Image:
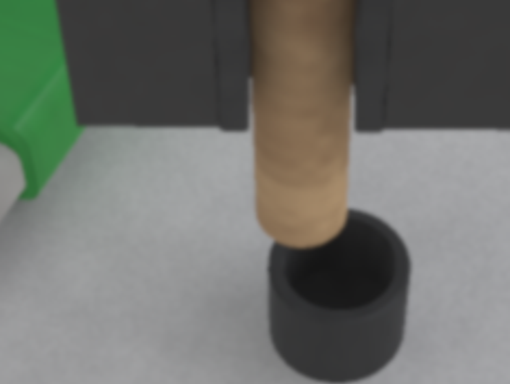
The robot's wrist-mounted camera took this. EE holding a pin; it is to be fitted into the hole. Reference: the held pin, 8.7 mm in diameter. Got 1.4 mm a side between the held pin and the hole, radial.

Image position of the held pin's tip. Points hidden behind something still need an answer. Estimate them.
(301,214)
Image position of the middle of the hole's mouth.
(339,262)
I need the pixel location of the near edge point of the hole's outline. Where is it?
(338,310)
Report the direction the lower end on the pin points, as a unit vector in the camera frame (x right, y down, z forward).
[-0.05, 0.61, 0.79]
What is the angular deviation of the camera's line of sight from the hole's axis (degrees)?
35
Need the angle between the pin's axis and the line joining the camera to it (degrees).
37
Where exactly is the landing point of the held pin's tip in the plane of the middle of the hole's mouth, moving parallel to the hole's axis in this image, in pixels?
(300,262)
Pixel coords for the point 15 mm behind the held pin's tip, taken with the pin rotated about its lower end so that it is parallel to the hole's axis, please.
(301,112)
